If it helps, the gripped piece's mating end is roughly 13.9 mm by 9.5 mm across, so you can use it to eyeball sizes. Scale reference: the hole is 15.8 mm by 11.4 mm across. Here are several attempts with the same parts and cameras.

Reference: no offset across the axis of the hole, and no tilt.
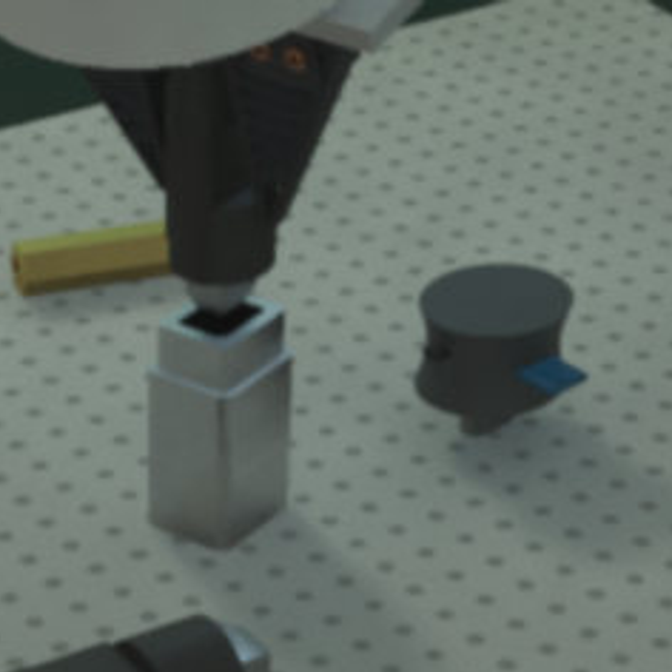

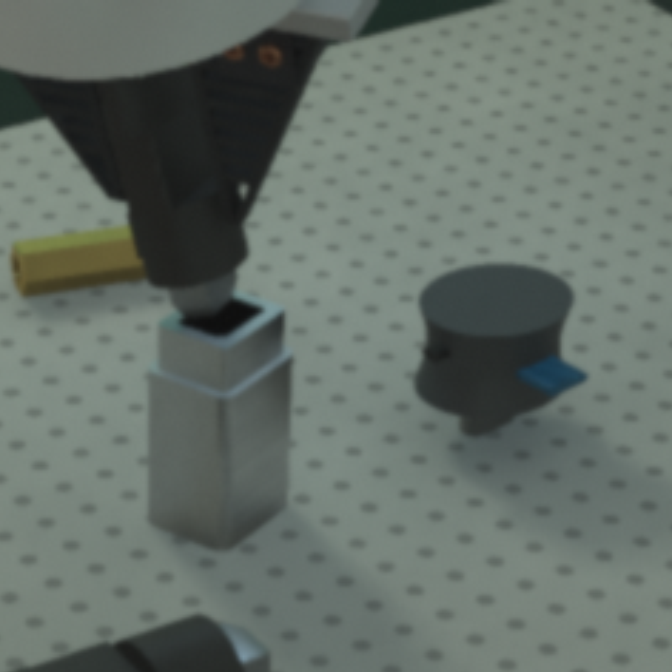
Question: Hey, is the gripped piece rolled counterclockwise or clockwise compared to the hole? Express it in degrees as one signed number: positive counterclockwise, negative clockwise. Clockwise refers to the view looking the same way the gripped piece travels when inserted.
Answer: 8.9
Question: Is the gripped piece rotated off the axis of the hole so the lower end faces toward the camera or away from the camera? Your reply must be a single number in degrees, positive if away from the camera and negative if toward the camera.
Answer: -6.2
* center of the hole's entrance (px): x=221, y=315
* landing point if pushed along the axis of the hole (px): x=208, y=310
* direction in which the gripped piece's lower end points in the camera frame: [0.23, 0.85, 0.48]

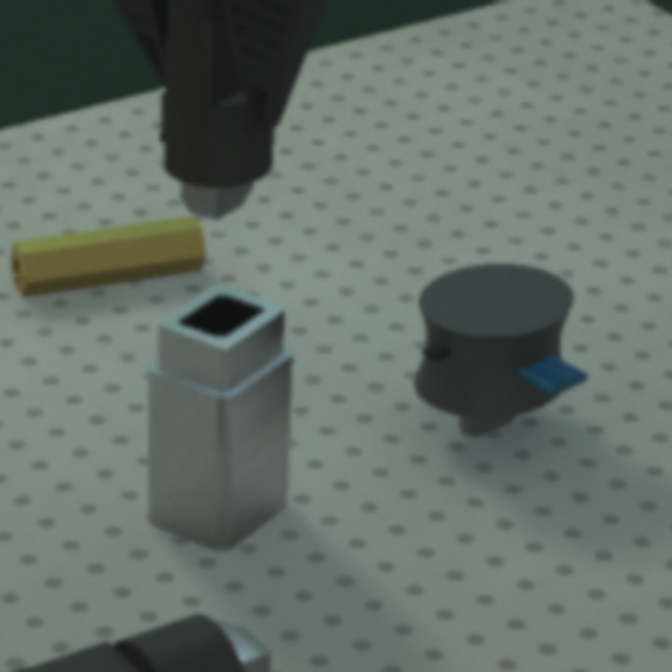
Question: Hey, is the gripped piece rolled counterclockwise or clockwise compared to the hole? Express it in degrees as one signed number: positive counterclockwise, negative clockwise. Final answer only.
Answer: 2.3
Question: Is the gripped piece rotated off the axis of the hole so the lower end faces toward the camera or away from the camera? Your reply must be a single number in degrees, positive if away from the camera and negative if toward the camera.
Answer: -2.8
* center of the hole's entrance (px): x=221, y=315
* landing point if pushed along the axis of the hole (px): x=214, y=320
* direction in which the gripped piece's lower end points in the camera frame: [-0.04, 0.84, 0.55]

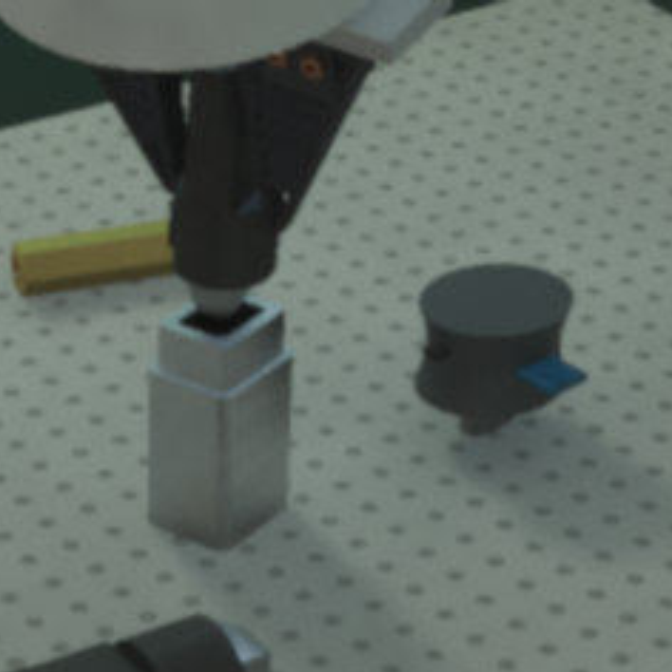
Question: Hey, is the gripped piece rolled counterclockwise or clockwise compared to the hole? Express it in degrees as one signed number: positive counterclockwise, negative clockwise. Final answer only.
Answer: 13.3
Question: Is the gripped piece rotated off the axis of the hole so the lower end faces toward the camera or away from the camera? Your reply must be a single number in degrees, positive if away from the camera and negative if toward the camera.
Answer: 0.1
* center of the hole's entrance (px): x=221, y=315
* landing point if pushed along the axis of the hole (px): x=221, y=315
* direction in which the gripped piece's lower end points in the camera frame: [-0.06, 0.81, 0.59]

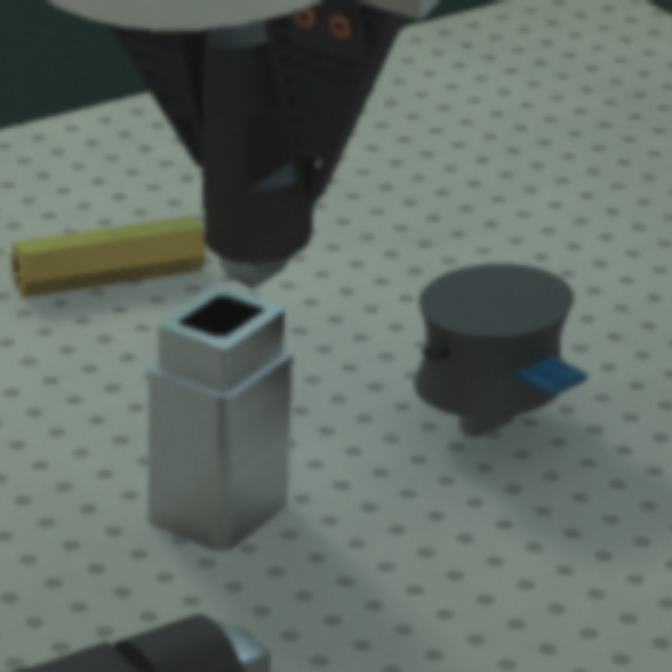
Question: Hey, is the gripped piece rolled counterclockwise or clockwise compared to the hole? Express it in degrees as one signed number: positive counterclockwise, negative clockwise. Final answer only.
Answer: -3.7
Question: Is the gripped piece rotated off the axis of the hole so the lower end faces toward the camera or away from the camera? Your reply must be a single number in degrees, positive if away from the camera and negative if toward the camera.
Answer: 4.8
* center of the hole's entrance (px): x=221, y=315
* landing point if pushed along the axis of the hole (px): x=254, y=320
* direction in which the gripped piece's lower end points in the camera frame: [-0.03, 0.76, 0.65]

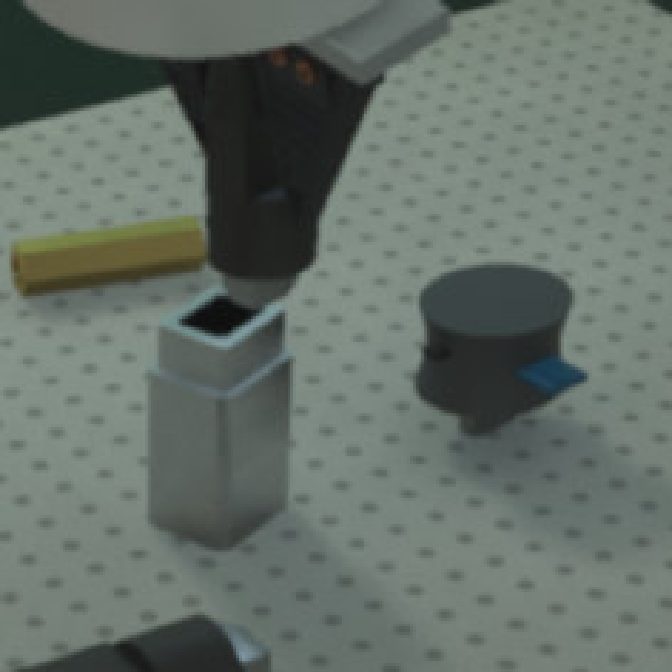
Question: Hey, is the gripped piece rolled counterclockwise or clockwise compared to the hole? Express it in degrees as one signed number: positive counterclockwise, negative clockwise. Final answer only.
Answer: -5.4
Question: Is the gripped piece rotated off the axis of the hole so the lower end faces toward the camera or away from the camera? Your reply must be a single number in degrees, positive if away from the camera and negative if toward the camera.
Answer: -1.1
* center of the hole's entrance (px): x=221, y=315
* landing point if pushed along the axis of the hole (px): x=258, y=342
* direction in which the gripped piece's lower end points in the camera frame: [-0.03, 0.82, 0.57]

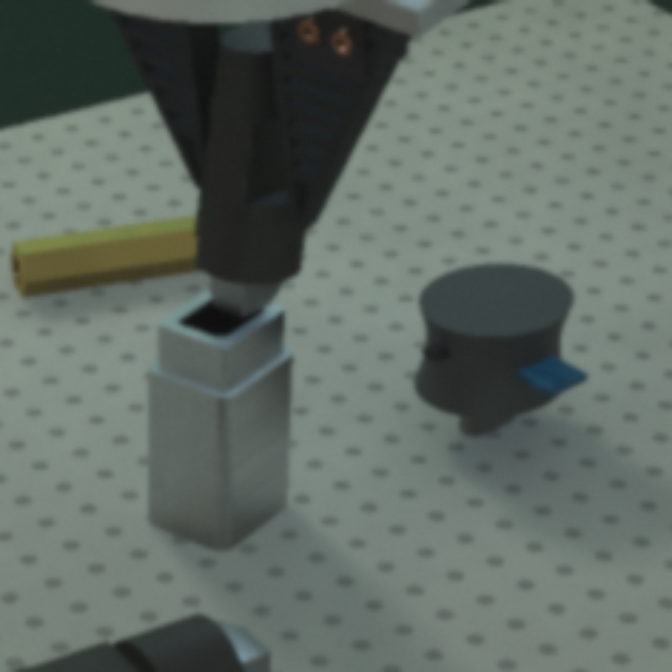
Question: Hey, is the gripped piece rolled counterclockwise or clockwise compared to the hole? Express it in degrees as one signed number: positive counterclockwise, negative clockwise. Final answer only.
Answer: -0.9
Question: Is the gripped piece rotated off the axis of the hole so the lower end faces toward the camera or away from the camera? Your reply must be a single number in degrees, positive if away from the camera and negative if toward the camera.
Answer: -5.6
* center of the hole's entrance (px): x=221, y=315
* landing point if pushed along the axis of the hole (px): x=242, y=315
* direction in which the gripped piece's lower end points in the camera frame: [-0.11, 0.86, 0.50]

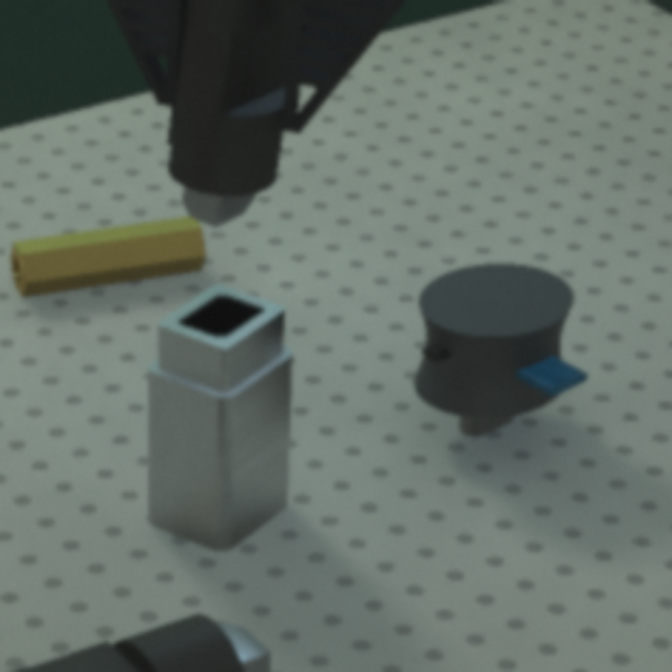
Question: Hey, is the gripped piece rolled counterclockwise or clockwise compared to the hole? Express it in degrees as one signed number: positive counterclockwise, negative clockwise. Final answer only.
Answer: 0.4
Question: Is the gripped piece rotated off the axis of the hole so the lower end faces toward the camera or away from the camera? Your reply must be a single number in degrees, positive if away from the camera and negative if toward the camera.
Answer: -1.8
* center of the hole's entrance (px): x=221, y=315
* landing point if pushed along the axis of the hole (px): x=214, y=320
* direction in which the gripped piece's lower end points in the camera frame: [-0.13, 0.82, 0.56]
